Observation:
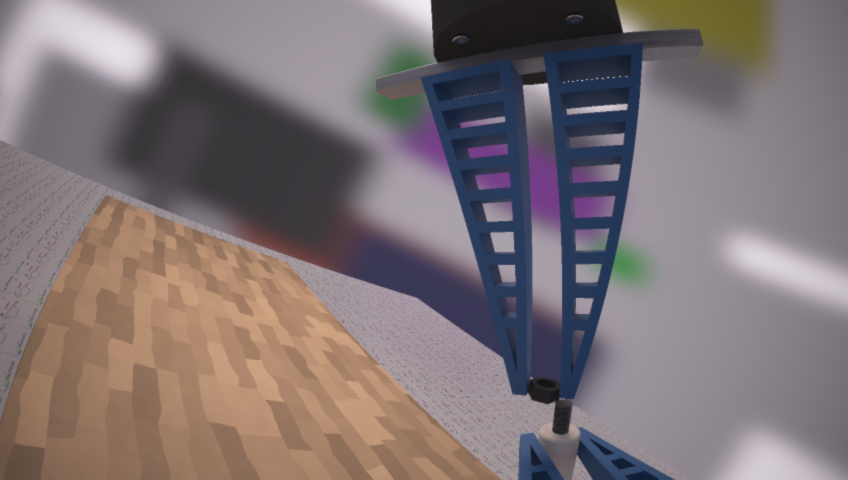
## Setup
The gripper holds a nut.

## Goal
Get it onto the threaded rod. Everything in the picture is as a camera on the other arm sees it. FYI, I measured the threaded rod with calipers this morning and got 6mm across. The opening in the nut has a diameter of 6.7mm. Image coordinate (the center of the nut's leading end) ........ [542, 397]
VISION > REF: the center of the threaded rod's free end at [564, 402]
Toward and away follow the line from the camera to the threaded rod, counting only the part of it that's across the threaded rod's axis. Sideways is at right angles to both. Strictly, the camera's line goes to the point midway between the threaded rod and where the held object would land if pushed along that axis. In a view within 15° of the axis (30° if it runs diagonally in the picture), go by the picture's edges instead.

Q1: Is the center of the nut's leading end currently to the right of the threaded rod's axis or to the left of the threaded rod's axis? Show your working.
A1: Leading end at [542, 397], threaded rod at [564, 402]
Gap along the axis ≈ 0.9 mm
Pushed straight on, it lands at [542, 399]
Its miss has a component of 21.7 px to the left
Scale that way ≈ 3.0 px/mm
Offset = 21.7 / 3.0 = 7.2 mm
=> Left
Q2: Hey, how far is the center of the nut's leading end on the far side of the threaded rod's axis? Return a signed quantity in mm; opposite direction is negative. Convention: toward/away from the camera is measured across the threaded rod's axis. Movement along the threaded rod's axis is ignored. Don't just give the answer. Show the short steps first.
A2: Leading end at [542, 397], threaded rod at [564, 402]
Gap along the axis ≈ 0.9 mm
Pushed straight on, it lands at [542, 399]
Its miss has a component of 2.0 px further from the camera
Scale that way ≈ 1.29 px/mm
Offset = 2.0 / 1.29 = 1.6 mm
=> 1.6
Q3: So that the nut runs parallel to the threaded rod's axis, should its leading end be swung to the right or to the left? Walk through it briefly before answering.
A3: Leading end at [542, 397]
10 mm back along its center line: [549, 370]
If it were straight, that would be at [545, 369]
The difference has a component of 4.2 px to the right
At about 3.05 px/mm, that's 4.2 / 3.05 = 1.4 mm
Its tail end leans asin(1.4 / 10) = 8° that way, so its leading end points to the left
=> Right
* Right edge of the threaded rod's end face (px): [572, 403]
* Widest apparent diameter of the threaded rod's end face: 17 px
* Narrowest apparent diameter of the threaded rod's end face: 7 px
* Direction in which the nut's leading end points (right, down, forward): [-0.13, 0.99, 0.09]
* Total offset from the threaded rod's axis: 7.4 mm
